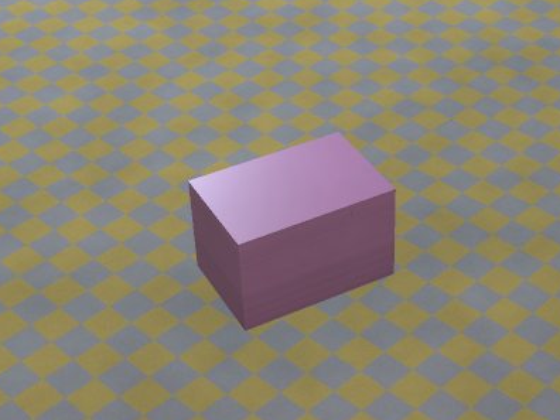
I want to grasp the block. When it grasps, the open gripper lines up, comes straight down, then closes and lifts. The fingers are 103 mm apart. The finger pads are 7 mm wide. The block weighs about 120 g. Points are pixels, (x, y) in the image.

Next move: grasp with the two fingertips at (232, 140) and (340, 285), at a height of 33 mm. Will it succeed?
Yes
